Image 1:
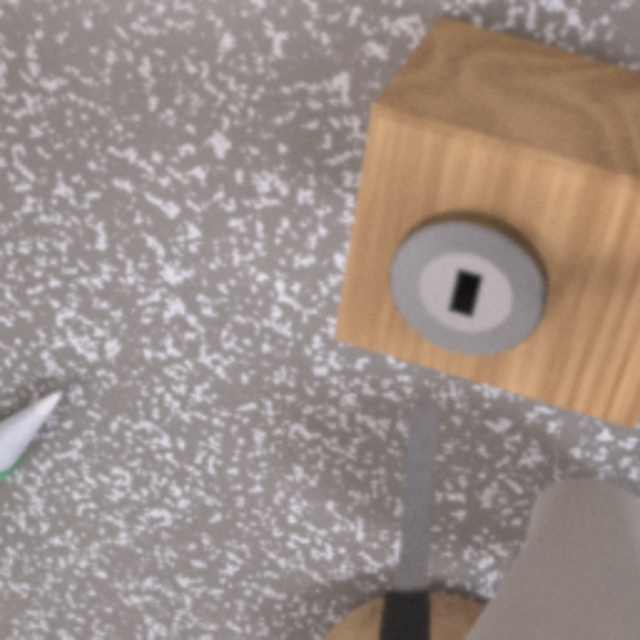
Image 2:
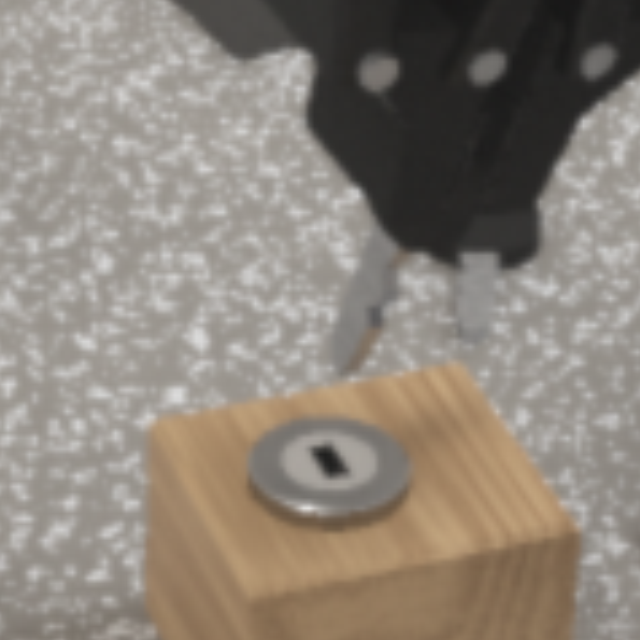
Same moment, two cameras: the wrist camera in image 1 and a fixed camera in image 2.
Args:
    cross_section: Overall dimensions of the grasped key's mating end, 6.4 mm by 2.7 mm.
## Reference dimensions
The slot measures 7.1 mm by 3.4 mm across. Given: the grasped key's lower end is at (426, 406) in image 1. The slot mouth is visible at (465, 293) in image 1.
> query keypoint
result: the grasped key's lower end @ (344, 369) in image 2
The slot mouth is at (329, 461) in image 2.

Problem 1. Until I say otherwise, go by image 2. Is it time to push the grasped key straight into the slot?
No. Tilt the grasped key's rear end 15.1 degrees left, pivoting on its leading end. Turn it 9.7 degrees clockwise, as seen from its rear end. Shift the grasped key 1.4 mm left and 3.1 mm to the far side. Then guide it straight in.
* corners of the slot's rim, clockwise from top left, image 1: (458, 268), (483, 275), (472, 317), (448, 310)
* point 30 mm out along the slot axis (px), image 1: (392, 483)
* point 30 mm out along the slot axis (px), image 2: (338, 264)
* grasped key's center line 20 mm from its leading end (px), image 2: (393, 243)
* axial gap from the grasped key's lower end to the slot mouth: 16.4 mm
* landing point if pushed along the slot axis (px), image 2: (339, 476)
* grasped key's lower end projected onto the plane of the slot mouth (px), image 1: (461, 313)
